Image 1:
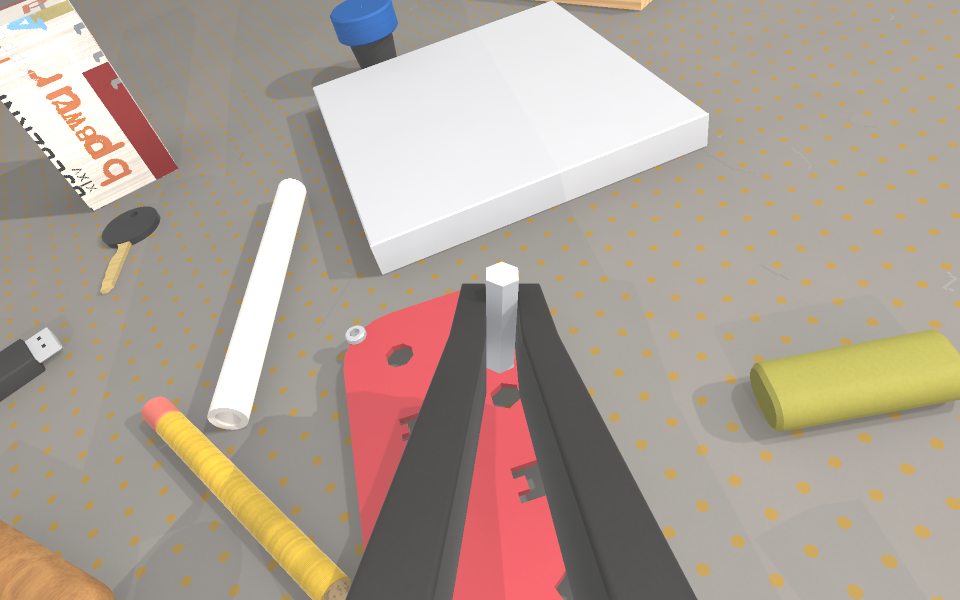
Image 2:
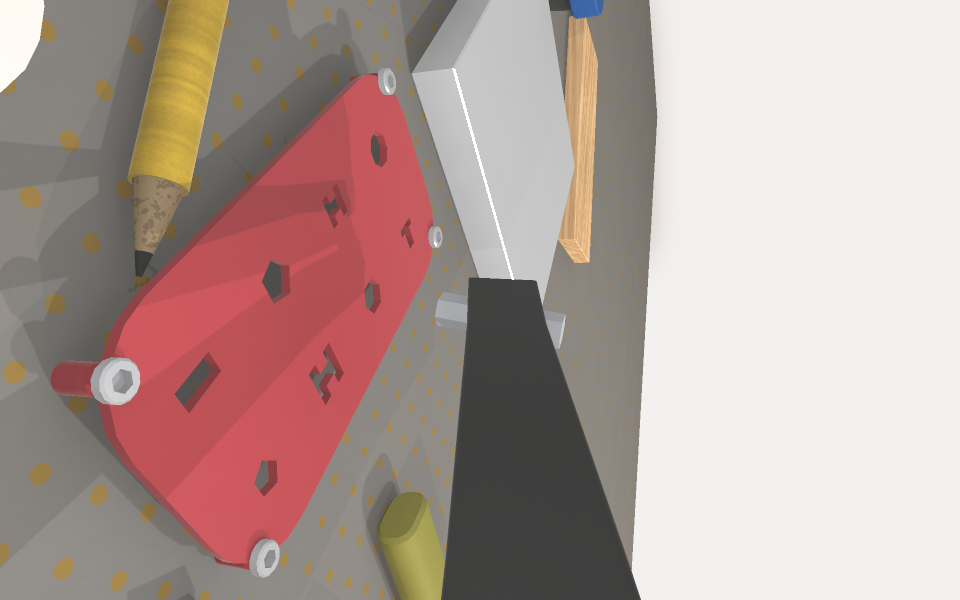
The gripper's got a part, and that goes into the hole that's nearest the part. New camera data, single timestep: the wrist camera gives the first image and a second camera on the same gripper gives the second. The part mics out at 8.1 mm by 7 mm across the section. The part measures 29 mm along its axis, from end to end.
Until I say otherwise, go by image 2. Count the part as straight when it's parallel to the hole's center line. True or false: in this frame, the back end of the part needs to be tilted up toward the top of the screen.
True
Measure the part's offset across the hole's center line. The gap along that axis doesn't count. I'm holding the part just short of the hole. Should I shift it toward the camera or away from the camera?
I should shift it away from the camera.
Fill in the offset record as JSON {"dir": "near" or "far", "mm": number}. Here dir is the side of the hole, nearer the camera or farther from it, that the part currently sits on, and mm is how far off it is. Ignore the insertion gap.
{"dir": "near", "mm": 1.9}
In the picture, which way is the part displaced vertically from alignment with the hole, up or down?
Down
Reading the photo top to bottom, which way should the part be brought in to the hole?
Toward the top
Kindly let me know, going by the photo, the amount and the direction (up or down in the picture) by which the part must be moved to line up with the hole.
Up, 3.0 mm
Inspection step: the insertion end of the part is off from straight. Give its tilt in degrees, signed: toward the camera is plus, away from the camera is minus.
7°
